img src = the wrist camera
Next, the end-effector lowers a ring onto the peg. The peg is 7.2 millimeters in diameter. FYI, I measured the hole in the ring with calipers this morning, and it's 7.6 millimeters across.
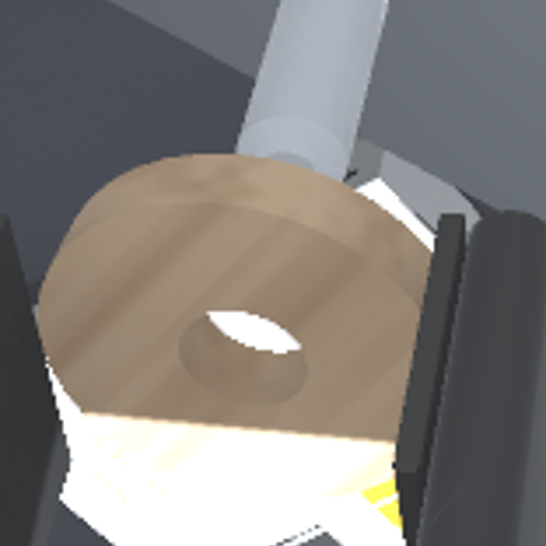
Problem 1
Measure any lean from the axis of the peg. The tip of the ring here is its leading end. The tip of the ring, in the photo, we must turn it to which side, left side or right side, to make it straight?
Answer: left
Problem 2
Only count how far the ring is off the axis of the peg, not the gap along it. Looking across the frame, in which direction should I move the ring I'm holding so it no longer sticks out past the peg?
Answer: To the left.
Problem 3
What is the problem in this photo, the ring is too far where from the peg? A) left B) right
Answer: B
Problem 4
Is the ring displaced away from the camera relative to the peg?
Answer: No
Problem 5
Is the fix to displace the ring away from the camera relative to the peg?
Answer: Yes
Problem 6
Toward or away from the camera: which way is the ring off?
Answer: Toward the camera
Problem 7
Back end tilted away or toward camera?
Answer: away
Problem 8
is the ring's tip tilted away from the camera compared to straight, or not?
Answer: no
